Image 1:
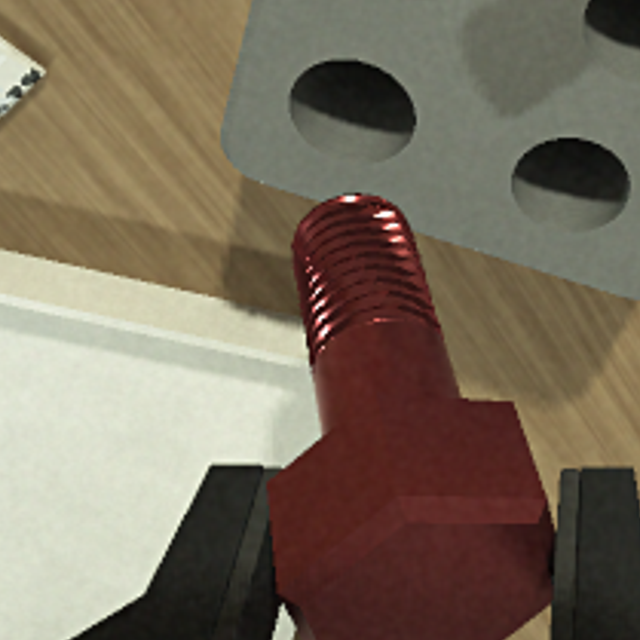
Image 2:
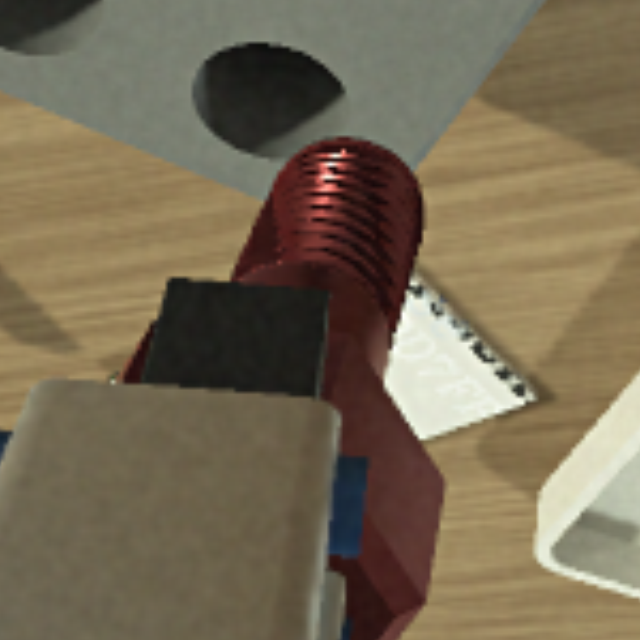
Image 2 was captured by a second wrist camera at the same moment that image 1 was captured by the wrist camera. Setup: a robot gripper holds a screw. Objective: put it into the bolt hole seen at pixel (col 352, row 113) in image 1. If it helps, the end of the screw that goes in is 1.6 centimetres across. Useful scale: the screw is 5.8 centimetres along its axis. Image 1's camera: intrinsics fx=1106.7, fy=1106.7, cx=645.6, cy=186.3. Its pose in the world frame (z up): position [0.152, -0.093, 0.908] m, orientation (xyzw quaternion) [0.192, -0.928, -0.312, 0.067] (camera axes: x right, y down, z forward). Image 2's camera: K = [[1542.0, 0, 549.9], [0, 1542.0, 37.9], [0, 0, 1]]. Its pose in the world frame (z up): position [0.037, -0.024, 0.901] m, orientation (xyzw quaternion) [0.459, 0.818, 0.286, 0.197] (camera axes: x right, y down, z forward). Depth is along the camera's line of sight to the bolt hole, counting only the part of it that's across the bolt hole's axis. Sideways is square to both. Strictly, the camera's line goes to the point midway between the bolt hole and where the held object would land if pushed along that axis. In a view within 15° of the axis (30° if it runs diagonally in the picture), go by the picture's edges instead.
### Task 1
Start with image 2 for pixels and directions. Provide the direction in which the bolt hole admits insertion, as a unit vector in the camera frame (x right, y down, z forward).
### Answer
[0.06, -0.65, 0.76]
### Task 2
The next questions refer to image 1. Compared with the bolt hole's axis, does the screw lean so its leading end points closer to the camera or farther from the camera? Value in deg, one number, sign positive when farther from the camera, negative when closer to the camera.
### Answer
9
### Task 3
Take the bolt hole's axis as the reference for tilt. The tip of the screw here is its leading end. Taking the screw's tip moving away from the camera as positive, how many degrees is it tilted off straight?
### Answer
9°
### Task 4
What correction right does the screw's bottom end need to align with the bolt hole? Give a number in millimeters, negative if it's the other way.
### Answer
-5.4
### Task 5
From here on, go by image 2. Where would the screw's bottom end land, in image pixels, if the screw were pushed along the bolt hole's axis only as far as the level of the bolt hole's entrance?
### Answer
[370, 108]
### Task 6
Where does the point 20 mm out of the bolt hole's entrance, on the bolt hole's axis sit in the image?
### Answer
[231, 240]
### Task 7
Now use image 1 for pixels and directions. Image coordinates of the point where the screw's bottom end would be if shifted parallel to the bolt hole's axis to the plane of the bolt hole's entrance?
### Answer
[372, 176]
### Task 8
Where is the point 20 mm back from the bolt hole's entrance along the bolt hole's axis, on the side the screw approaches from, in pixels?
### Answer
[319, 202]
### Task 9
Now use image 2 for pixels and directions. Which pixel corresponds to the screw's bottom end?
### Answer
[349, 204]
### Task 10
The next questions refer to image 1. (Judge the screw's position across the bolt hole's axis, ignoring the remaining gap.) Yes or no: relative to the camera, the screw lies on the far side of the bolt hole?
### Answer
Yes
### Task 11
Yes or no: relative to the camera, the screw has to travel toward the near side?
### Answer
Yes
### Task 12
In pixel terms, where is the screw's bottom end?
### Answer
[352, 239]
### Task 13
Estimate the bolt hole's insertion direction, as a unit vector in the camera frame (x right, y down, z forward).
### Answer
[0.00, -0.60, 0.80]
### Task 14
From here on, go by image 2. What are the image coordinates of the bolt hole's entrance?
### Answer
[271, 103]
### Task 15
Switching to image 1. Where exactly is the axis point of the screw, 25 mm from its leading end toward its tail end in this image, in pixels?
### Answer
[380, 365]
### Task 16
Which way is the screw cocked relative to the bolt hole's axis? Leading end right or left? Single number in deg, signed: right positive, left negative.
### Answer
-17
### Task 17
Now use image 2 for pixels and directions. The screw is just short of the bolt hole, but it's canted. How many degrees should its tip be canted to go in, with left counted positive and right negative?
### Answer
+4°
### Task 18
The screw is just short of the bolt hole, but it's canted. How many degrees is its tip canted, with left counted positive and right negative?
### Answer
-4°
